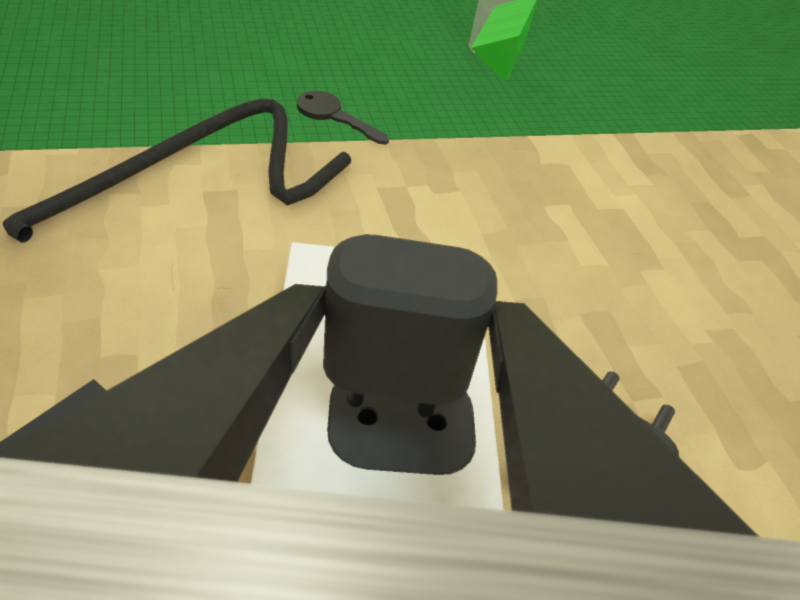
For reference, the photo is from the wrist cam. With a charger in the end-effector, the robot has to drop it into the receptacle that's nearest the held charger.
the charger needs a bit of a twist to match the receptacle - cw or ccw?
ccw
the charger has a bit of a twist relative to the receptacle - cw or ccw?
cw
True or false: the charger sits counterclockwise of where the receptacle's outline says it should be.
False.
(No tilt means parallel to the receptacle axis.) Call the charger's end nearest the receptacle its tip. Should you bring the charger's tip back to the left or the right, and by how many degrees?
The left, 2°
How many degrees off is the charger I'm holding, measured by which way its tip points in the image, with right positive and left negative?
2°
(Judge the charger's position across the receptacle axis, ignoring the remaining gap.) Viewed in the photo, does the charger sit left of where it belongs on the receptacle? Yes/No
Yes
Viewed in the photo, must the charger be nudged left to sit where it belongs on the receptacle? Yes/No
No
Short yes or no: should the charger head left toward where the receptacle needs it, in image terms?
No
